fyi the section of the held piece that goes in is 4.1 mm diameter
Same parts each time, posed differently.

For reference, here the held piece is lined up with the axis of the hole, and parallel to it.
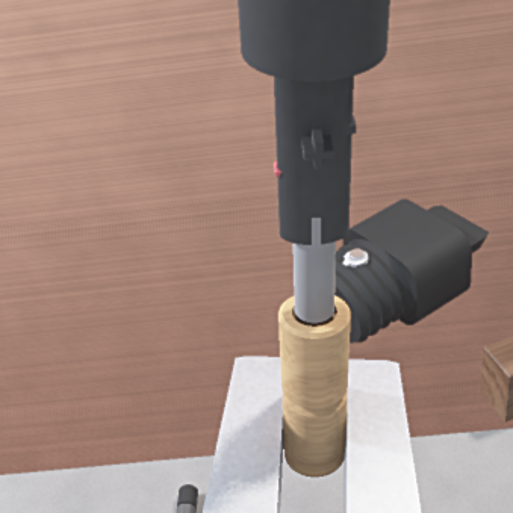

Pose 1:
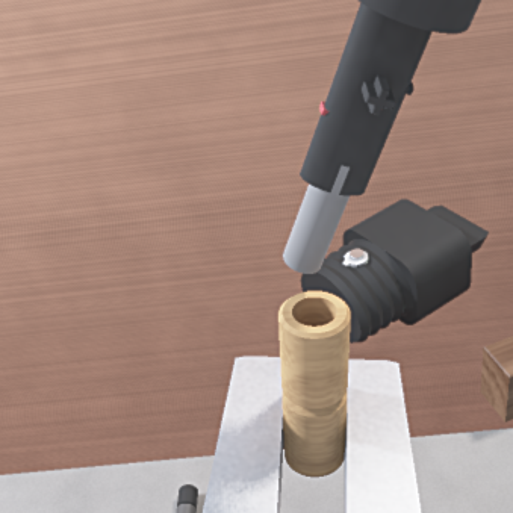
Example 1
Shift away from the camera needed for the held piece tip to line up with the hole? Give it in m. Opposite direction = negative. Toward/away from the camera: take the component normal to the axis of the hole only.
-0.0037
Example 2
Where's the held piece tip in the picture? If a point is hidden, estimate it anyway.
(301,261)
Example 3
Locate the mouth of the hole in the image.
(314,311)

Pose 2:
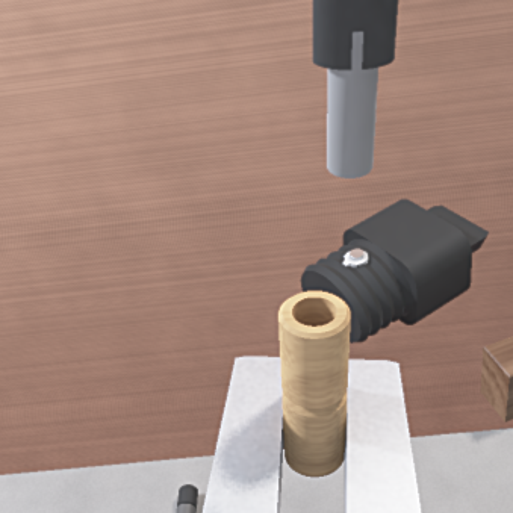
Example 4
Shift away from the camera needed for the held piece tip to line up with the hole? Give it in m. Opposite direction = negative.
+0.0004
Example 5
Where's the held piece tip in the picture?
(349,166)
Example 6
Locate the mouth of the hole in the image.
(314,311)

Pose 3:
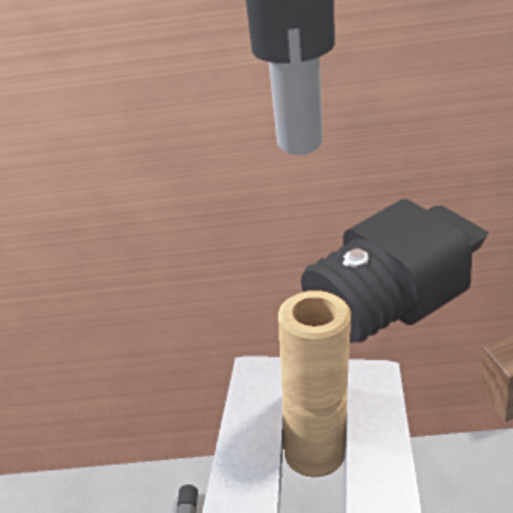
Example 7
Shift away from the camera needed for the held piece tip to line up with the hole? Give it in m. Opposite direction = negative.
-0.0014
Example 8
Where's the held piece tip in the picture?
(300,139)
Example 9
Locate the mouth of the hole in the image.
(314,311)

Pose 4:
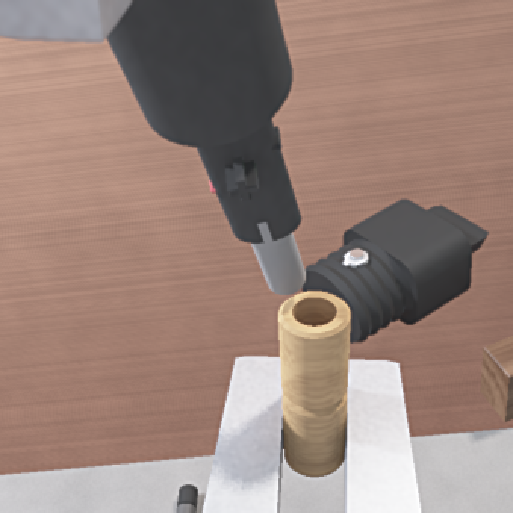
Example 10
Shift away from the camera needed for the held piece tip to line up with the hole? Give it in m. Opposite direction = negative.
-0.0029
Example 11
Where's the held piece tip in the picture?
(286,279)
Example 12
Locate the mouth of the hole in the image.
(314,311)

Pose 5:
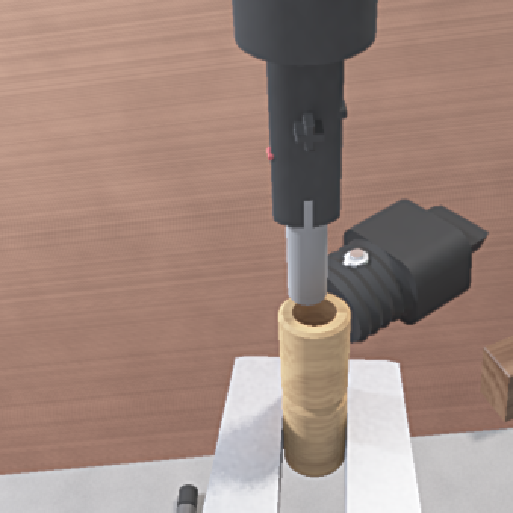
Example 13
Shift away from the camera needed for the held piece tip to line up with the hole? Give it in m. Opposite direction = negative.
-0.0027
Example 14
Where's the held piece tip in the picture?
(307,293)
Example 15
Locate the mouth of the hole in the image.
(314,311)

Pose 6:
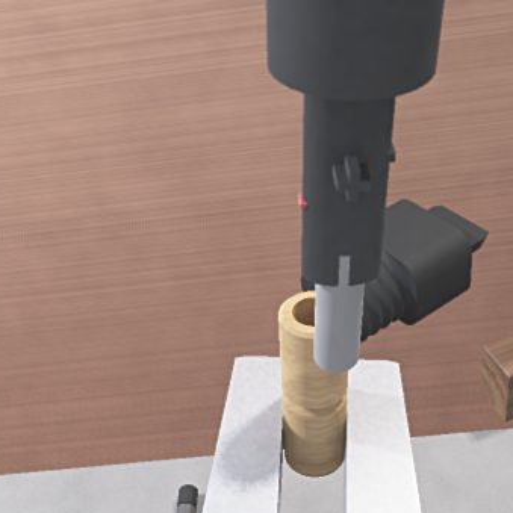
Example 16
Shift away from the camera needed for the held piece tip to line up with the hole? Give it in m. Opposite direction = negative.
+0.0101
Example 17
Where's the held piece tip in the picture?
(336,358)
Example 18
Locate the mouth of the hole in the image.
(314,311)

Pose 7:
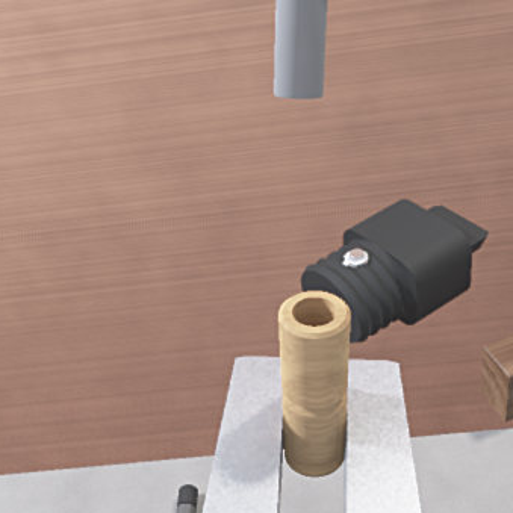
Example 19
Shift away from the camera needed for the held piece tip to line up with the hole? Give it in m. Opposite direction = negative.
+0.0005
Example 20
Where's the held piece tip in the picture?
(298,96)
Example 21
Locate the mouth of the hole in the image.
(314,311)
